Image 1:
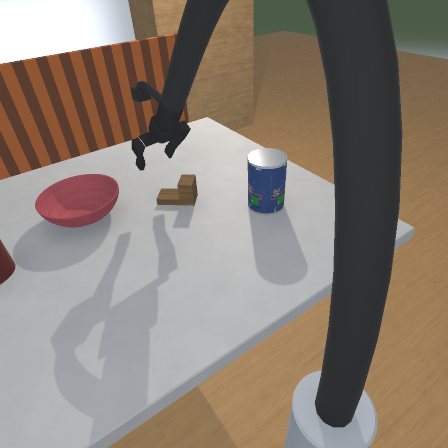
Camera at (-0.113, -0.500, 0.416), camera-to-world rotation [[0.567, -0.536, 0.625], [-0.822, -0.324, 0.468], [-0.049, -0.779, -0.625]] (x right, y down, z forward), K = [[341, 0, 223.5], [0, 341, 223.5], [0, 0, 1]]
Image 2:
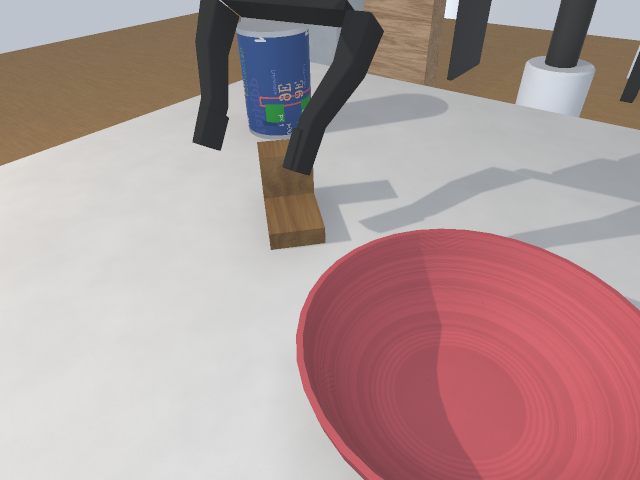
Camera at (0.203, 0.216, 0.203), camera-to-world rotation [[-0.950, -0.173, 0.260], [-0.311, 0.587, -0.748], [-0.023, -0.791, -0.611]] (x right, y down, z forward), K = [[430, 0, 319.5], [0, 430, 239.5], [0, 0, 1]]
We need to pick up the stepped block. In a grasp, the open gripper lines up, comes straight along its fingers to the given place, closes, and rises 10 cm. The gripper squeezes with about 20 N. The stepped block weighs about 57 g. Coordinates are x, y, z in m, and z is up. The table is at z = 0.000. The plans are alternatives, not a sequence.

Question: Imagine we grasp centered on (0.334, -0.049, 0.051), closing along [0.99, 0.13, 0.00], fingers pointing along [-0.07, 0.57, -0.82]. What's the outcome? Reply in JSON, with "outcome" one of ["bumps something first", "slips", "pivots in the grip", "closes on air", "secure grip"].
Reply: {"outcome": "slips"}

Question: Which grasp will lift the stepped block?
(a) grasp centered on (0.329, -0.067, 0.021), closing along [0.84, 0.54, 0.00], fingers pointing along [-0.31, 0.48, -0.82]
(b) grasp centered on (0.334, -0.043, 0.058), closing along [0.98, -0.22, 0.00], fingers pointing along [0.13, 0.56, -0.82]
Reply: (a)

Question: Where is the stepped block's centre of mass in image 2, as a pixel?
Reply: (288, 189)
